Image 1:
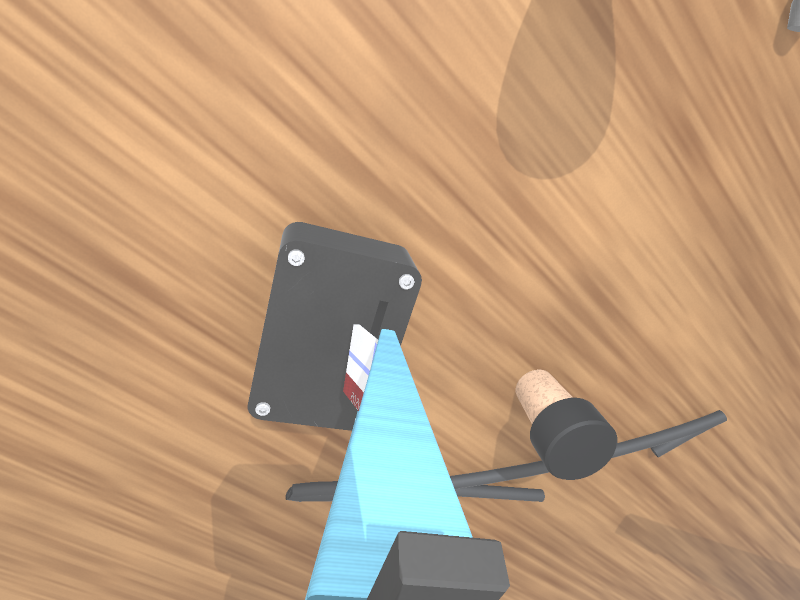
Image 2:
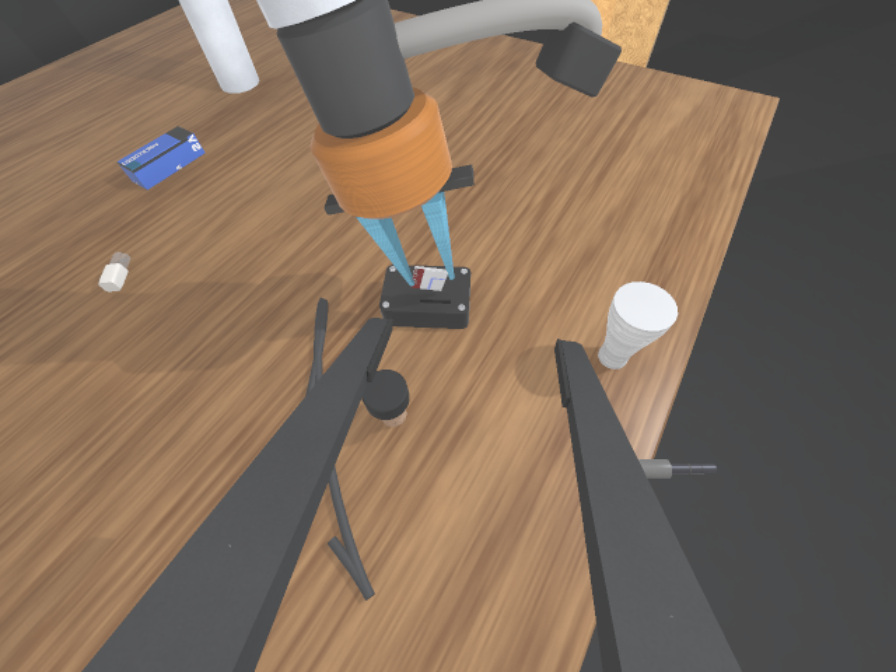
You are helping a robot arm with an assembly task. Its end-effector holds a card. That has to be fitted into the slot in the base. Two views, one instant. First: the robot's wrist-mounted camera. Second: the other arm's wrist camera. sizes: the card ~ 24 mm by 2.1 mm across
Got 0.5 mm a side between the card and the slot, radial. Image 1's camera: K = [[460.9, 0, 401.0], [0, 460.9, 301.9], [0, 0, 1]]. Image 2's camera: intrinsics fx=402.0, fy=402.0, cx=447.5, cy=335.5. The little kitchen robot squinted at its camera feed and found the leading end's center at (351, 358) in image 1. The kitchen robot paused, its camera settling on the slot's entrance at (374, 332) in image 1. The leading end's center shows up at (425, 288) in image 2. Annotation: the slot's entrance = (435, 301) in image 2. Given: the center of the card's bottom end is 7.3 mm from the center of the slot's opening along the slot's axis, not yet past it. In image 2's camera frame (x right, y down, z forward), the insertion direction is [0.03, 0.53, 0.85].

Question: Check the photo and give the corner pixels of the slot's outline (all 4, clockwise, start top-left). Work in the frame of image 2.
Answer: (419, 299), (451, 300), (450, 303), (419, 302)

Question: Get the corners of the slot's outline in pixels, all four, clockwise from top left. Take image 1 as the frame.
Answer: (379, 300), (388, 302), (369, 363), (361, 361)

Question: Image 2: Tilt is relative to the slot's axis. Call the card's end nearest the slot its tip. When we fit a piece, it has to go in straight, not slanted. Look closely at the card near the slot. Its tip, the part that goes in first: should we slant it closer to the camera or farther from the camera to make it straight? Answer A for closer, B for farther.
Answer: A

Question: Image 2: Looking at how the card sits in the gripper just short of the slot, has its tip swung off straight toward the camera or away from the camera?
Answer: Its tip has swung 15° away from the camera.

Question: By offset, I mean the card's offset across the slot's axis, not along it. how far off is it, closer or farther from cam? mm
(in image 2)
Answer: farther, 8.4 mm

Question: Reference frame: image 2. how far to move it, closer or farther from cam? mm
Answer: closer, 8.4 mm

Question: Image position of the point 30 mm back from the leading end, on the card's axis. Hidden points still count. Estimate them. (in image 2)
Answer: (431, 270)

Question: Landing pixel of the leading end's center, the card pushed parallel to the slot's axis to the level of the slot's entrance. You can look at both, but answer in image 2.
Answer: (426, 294)

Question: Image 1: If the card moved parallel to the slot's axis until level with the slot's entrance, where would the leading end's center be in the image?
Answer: (349, 347)

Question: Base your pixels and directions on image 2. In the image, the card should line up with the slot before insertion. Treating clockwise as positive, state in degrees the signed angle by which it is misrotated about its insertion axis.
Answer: -3°

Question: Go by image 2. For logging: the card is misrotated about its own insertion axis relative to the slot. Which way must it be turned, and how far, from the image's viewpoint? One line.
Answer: clockwise 3 degrees

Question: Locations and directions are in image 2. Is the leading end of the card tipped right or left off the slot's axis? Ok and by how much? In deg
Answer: left, 11°

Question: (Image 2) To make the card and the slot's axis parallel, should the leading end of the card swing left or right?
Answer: right

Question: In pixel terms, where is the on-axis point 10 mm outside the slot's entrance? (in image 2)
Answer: (434, 293)

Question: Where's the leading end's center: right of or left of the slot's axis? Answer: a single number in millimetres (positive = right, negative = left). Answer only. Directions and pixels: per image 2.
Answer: -5.9

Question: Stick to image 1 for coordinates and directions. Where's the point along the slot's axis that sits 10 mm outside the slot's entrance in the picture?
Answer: (377, 347)

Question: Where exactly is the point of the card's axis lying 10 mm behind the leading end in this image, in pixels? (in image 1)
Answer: (361, 369)
